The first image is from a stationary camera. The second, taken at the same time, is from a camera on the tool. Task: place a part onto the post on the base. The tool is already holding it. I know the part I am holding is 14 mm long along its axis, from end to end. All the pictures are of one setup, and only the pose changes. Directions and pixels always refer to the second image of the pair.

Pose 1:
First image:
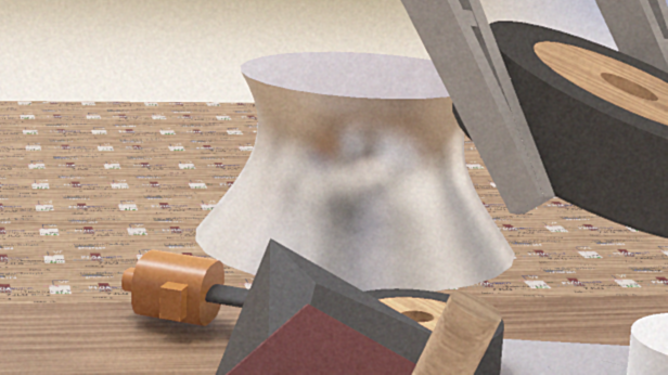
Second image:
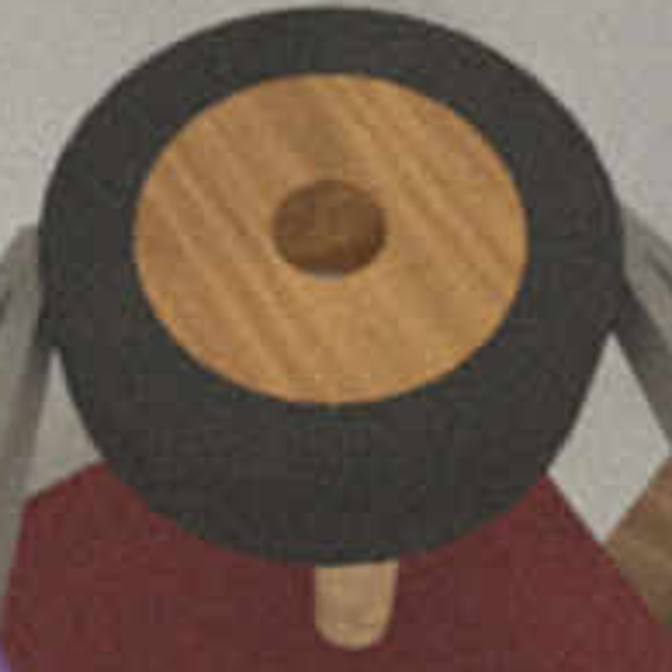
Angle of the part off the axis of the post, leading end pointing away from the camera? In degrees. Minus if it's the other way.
1
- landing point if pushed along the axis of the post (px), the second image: [322, 460]

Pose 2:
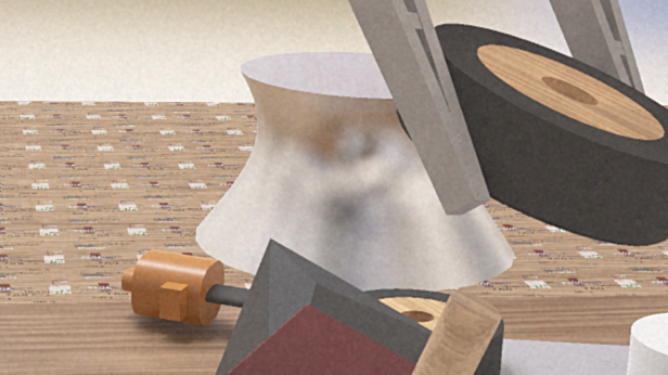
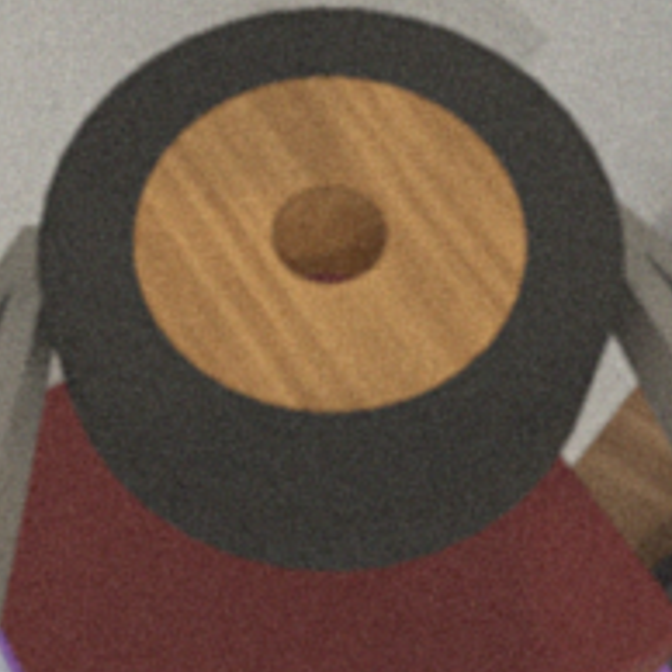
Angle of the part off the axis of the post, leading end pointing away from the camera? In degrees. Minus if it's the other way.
0
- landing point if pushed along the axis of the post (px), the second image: [322, 433]
